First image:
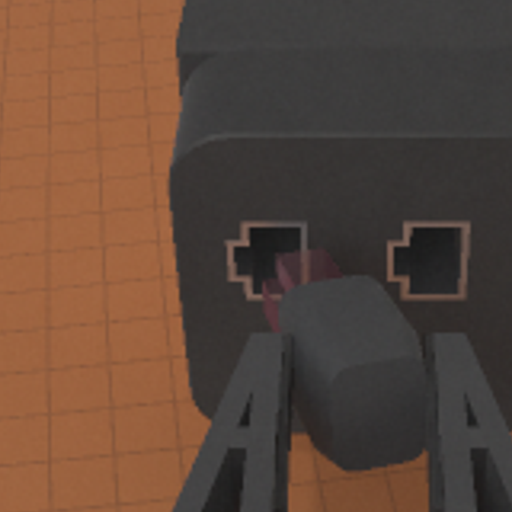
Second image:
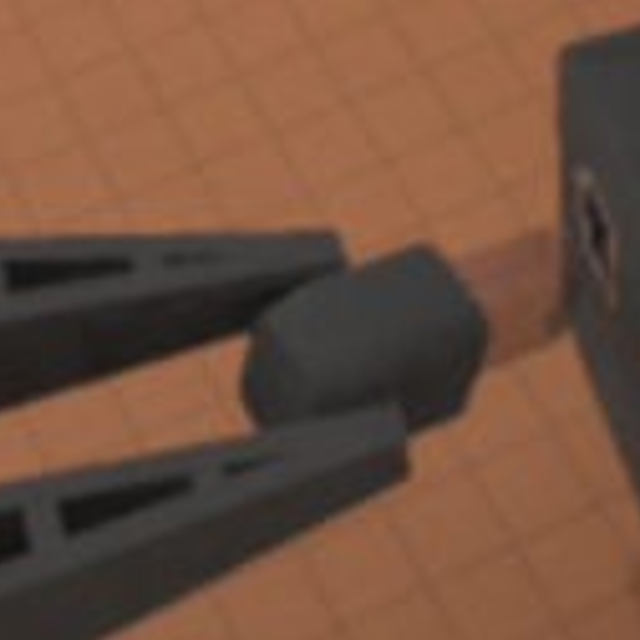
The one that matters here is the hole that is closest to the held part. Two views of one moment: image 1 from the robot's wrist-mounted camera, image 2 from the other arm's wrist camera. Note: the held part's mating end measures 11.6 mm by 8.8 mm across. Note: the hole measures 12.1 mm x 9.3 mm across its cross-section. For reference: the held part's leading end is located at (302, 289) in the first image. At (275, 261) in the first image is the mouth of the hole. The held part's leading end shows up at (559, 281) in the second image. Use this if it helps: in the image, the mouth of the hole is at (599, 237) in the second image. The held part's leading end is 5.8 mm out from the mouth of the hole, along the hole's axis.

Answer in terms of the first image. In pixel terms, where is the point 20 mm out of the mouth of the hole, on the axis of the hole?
(268, 363)

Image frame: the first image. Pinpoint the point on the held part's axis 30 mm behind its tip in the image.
(366, 393)

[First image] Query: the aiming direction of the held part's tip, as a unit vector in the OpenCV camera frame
[-0.28, -0.31, 0.91]

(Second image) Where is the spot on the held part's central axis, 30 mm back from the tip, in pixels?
(321, 376)

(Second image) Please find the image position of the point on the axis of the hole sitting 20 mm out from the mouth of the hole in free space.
(418, 288)

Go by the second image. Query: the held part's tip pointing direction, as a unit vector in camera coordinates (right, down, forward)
[0.83, -0.21, 0.51]

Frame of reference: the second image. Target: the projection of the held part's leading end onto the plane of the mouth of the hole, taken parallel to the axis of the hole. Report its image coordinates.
(612, 266)

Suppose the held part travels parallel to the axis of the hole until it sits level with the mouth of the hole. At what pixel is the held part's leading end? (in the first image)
(303, 261)

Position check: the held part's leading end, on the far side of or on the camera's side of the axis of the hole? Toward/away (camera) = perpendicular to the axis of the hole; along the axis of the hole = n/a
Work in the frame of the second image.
Camera's side

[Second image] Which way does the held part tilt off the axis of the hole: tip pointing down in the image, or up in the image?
Up

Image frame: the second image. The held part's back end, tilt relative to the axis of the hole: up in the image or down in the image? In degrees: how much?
Down, 5 degrees

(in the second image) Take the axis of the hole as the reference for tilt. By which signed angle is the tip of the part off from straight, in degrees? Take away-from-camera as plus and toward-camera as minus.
+23°

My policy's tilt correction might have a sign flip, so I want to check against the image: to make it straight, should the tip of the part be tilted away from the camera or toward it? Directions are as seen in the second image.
The tip should be tilted toward the camera.

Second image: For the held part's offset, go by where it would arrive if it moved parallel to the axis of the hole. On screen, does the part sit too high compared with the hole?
No

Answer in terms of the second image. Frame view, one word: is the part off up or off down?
down

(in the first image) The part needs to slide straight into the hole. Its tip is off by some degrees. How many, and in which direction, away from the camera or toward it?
18 degrees, away from the camera.
